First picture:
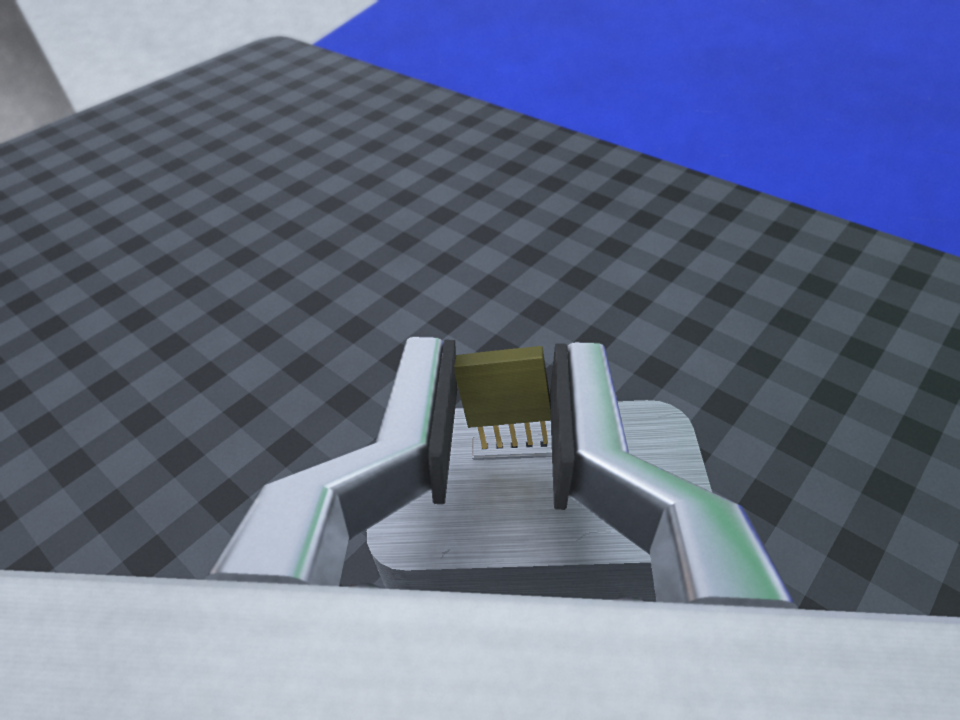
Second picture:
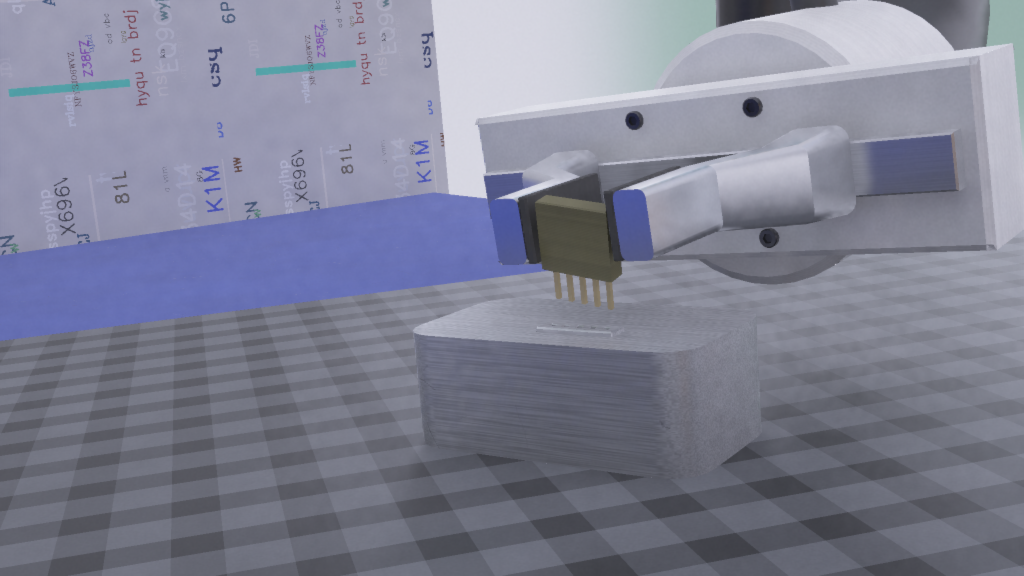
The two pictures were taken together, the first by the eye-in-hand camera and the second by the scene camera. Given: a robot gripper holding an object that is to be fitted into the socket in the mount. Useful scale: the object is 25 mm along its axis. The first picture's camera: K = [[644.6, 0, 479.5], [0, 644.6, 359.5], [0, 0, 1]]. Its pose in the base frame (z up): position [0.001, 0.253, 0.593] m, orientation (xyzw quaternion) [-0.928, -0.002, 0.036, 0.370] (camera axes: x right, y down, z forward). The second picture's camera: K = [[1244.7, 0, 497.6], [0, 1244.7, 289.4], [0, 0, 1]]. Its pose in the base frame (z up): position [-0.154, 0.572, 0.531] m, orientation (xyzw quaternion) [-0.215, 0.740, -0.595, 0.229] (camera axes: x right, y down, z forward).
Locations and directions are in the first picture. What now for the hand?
Tilt the object's upper end 6° right and 13° towards the camera, pivoting on its tip. Roll it 3° counterclockwise, as seen from its upper end. Move the object 3 mm away from the camera. Then guide it straight in.
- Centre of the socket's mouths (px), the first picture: (514, 444)
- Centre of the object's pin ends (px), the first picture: (515, 444)
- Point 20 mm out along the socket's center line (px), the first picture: (511, 389)
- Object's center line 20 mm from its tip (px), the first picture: (501, 373)
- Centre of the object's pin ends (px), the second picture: (584, 303)
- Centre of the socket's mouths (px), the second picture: (579, 326)
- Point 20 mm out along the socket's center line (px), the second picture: (573, 239)
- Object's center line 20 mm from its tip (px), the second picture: (576, 222)
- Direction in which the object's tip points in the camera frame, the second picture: [0.12, 0.90, 0.43]
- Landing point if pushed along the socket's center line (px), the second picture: (586, 323)
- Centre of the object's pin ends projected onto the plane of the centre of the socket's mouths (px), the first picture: (515, 456)
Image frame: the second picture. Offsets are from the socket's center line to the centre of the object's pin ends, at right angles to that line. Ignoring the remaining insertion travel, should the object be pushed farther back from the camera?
No.
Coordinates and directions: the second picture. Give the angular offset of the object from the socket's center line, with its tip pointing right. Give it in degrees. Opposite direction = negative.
1
